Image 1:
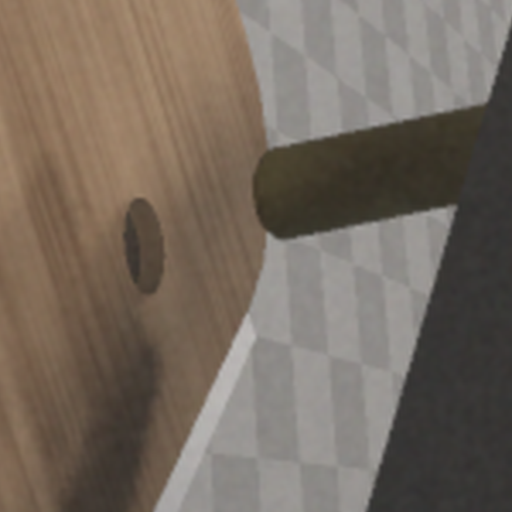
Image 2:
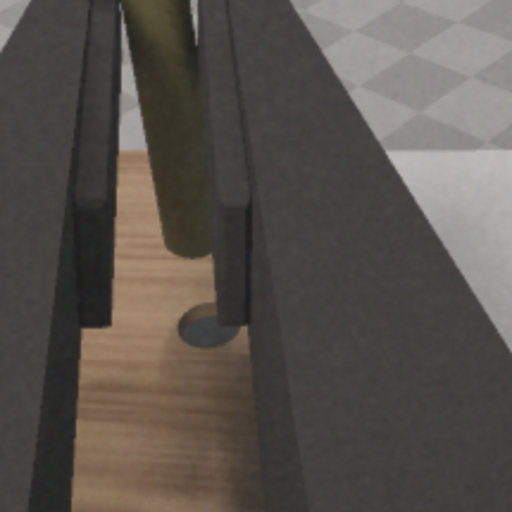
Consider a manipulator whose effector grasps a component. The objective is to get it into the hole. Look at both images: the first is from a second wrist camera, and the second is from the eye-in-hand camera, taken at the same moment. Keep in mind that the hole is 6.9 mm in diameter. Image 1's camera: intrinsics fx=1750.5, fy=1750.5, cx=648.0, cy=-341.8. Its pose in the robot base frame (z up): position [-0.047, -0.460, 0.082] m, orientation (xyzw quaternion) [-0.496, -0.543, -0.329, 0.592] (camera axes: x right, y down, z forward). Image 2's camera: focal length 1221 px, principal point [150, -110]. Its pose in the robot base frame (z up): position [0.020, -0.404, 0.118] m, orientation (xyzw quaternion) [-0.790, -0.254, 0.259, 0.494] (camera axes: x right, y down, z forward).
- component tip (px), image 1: [264, 196]
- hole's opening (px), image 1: [144, 245]
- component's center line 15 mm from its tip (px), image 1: [461, 156]
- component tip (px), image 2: [196, 243]
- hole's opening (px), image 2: [209, 324]
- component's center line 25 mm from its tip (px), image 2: [161, 37]
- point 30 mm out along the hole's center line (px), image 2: [166, 84]
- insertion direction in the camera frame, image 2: [0.16, 0.91, 0.38]
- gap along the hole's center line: 8.7 mm
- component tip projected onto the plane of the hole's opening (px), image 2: [207, 308]
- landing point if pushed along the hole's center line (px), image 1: [152, 220]

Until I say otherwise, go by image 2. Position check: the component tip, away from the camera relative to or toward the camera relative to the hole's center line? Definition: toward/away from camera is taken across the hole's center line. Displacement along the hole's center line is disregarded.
away

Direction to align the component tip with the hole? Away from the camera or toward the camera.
toward

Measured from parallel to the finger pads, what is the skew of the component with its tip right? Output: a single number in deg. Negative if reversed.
8

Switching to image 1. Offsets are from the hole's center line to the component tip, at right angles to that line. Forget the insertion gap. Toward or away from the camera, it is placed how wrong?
Too far away from the camera

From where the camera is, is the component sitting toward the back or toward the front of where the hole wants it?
back
